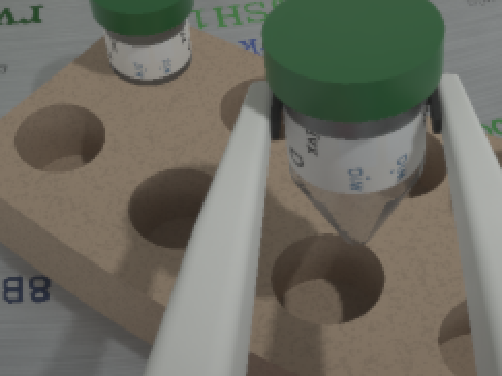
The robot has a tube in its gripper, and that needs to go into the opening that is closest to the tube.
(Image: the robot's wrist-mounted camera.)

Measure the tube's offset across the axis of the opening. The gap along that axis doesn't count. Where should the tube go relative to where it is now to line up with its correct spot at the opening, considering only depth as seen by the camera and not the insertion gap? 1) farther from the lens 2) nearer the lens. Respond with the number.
1
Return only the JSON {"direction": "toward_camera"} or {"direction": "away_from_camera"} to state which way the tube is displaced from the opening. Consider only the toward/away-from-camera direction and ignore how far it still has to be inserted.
{"direction": "toward_camera"}
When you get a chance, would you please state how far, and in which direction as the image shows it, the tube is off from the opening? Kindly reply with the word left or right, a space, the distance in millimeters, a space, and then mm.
right 6.2 mm
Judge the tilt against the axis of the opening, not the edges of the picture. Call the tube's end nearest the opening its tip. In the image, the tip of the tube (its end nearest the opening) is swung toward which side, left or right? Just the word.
right
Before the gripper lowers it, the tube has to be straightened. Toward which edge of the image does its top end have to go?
Right
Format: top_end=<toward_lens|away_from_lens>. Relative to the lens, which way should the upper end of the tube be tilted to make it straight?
top_end=toward_lens
